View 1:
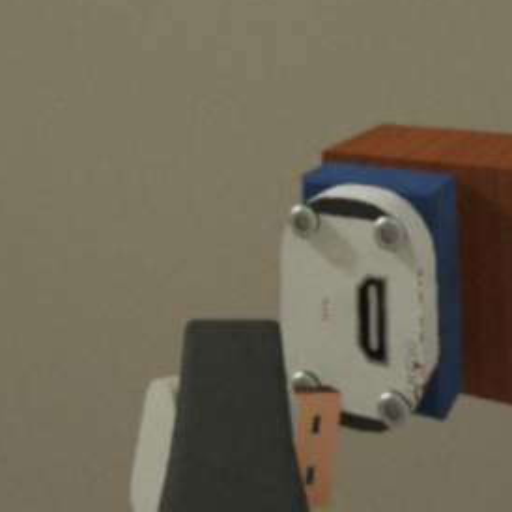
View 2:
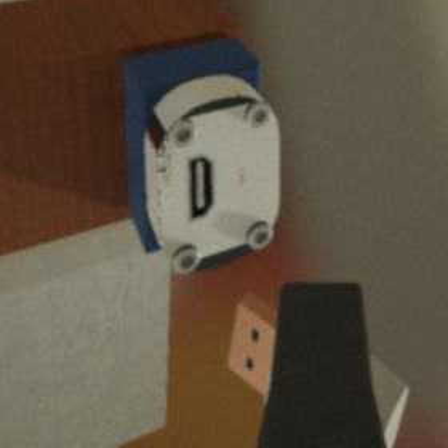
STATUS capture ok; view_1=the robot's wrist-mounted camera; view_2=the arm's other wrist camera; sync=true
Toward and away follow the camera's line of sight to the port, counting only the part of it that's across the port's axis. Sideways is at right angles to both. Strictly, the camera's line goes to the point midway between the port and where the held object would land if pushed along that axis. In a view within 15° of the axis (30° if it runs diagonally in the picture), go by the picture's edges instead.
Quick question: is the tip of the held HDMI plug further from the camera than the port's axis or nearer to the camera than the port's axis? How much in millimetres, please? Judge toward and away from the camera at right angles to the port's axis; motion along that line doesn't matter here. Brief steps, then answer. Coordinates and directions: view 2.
View 2: tip at [240, 325], port at [201, 186]
View 1: tip at [327, 441], port at [371, 318]
Let g be the gap along the axis, d the offset away from view 2's camera, and s the offset to the right in view 2
s ≈ -5.7 mm
In view 2 it looks 22.0 mm out along the axis: 0.6 g + 0.8 d + 0.02 s = 22.0
In view 1 it looks 16.0 mm out along the axis: 0.44 g - 0.39 d + 0.81 s = 16.0
Solving: g = 42.9 mm, d = -4.5 mm
Final answer: nearer, 4.5 mm

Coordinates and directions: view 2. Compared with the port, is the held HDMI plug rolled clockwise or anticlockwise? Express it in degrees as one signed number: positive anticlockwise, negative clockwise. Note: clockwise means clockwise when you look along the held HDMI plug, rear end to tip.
-2

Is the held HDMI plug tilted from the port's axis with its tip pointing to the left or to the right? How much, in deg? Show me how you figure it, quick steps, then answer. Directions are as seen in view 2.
Tip at [240, 325]
20 mm back along its center line: [341, 399]
If it were straight, that would be at [290, 423]
The difference has a component of 57.9 px to the right
At about 7.27 px/mm, that's 57.9 / 7.27 = 8.0 mm
Its rear end leans asin(8.0 / 20) = 24° that way, so its tip points to the left
Final answer: left, 24°

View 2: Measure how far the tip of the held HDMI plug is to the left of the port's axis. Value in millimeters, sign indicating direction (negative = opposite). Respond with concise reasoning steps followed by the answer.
Tip at [240, 325], port at [201, 186]
Gap along the axis ≈ 42.5 mm
Pushed straight in, it lands at [170, 187]
Its miss has a component of 27.7 px to the left
Scale that way ≈ 4.82 px/mm
Offset = 27.7 / 4.82 = 5.7 mm
Final answer: 5.7

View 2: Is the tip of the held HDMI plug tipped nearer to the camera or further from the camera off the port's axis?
nearer

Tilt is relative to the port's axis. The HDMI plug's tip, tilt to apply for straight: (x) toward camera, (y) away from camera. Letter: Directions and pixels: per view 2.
y
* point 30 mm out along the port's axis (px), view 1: [314, 382]
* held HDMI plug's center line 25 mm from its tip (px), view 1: [176, 449]
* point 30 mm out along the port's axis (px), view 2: [251, 273]
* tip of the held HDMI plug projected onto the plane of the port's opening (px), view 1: [407, 336]
